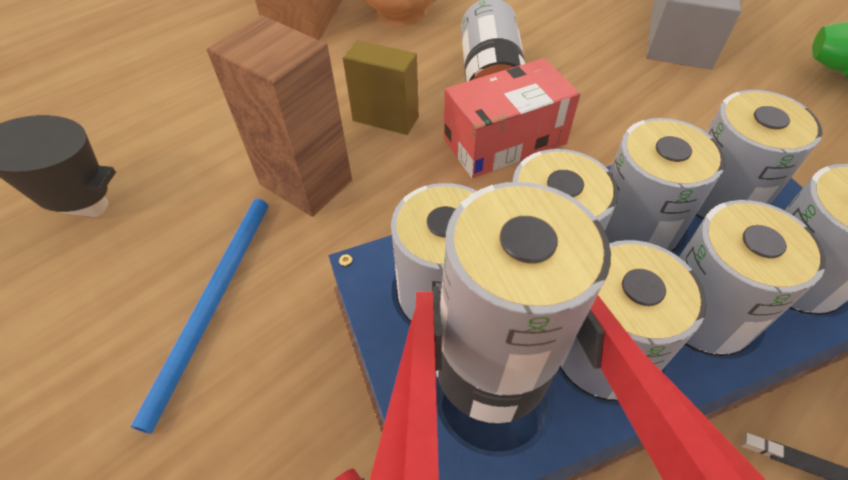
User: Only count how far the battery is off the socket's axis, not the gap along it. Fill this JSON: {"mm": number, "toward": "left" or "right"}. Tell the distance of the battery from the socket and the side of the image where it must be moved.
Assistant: {"mm": 2.4, "toward": "right"}
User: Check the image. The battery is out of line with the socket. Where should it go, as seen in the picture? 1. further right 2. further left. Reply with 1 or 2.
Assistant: 1
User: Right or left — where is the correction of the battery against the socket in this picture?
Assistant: Right
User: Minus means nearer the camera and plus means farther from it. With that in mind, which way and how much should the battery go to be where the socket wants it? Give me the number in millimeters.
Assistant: -1.4 mm
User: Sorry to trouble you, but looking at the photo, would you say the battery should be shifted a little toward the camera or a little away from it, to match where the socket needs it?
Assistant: toward
